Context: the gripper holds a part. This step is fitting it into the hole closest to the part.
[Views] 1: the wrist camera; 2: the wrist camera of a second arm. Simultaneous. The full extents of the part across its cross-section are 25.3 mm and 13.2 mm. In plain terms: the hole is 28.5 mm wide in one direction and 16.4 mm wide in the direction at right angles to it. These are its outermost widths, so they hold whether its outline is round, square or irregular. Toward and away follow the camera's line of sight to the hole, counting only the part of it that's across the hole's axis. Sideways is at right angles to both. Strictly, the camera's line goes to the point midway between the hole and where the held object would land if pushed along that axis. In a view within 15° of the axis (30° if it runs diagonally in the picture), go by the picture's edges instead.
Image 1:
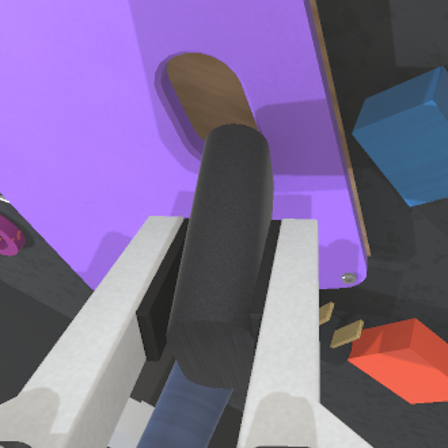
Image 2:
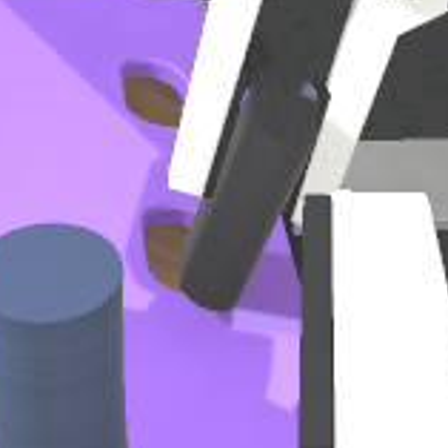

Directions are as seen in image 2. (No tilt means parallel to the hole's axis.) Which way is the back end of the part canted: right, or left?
It's canted right.
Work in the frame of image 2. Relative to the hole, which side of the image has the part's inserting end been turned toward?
Left
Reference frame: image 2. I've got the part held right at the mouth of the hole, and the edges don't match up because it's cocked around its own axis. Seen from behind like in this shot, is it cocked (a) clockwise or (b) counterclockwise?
a
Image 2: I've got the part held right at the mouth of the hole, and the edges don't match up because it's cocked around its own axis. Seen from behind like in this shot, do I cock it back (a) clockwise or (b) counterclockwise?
b
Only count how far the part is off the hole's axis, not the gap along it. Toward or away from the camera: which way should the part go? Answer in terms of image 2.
Away from the camera
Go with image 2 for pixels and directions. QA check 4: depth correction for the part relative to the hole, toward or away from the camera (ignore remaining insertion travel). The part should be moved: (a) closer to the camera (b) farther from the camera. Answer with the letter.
b
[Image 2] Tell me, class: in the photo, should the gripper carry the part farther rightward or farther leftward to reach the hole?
It should carry it farther leftward.
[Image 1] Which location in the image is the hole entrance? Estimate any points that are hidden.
[212, 116]
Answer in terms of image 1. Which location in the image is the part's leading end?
[241, 168]
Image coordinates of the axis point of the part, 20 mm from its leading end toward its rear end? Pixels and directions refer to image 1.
[231, 243]
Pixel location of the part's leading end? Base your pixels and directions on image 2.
[212, 268]
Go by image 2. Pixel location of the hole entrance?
[185, 247]
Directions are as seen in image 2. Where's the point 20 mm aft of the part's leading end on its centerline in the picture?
[244, 196]
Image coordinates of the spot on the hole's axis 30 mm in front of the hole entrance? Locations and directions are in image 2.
[219, 133]
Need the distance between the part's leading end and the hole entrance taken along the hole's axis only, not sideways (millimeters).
4.4
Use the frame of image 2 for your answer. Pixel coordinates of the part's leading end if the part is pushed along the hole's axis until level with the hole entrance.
[207, 284]
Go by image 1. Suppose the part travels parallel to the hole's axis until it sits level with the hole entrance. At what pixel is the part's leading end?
[244, 155]
